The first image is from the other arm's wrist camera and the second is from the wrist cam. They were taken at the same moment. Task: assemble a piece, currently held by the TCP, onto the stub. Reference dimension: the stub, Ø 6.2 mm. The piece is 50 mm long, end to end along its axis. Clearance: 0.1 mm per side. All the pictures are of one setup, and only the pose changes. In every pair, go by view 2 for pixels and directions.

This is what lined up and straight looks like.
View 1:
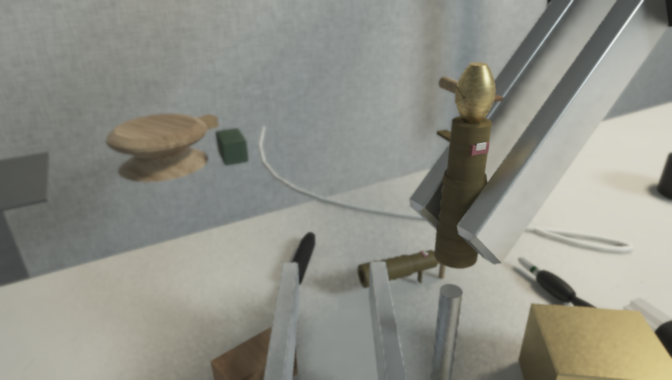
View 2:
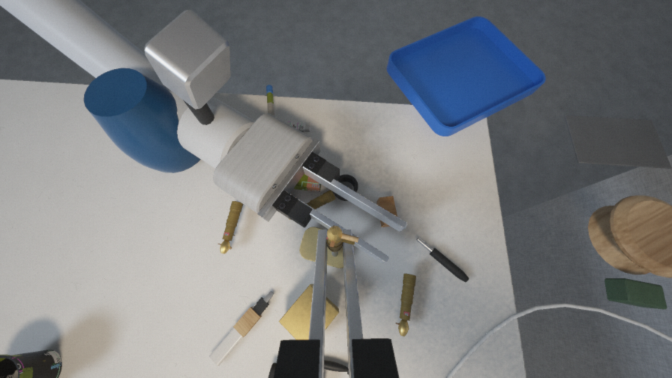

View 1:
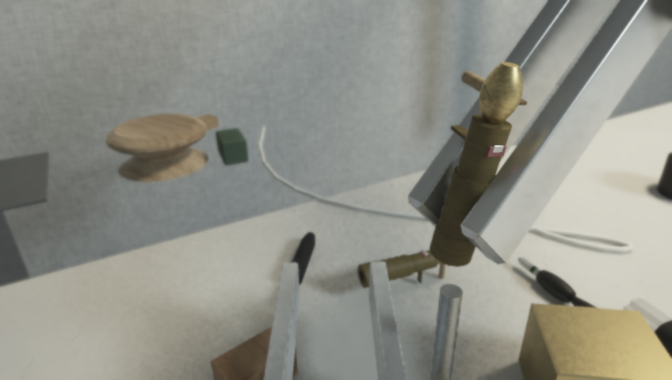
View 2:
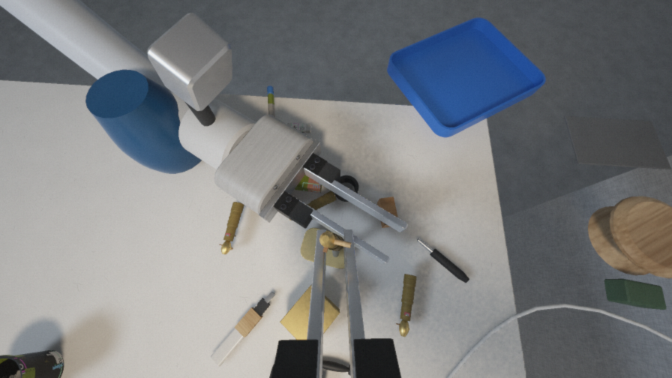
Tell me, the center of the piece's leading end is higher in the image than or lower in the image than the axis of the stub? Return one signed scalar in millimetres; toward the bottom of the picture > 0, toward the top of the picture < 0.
-1

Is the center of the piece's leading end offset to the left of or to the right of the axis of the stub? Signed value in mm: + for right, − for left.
1

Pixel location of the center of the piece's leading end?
(337, 243)

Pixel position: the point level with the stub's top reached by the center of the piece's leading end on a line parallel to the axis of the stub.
(337, 245)

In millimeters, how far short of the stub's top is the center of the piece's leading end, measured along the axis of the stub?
13 mm

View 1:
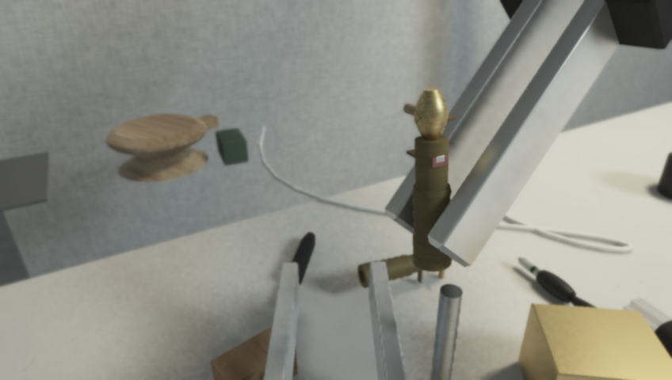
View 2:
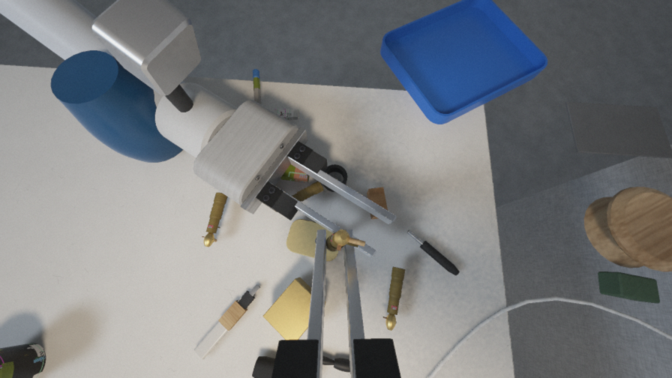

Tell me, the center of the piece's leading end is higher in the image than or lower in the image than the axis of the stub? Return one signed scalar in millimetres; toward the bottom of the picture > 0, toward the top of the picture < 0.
2

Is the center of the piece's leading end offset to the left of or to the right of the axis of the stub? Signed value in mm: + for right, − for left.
10

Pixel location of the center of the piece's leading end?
(333, 243)

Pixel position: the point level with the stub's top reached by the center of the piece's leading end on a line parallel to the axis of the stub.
(333, 244)

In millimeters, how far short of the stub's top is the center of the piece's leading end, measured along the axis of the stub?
3 mm

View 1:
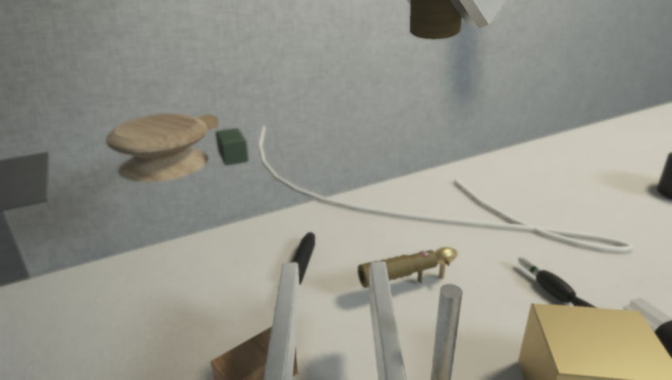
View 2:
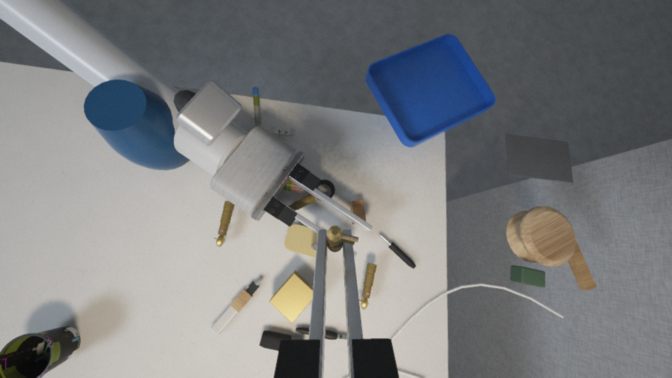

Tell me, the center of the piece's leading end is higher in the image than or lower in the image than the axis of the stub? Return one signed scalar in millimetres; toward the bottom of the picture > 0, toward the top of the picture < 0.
-3

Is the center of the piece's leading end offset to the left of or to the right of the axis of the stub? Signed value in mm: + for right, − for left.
10

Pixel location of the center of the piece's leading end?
(334, 244)

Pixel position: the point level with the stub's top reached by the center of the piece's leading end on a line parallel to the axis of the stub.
(326, 243)

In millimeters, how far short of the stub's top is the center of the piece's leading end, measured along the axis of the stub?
68 mm
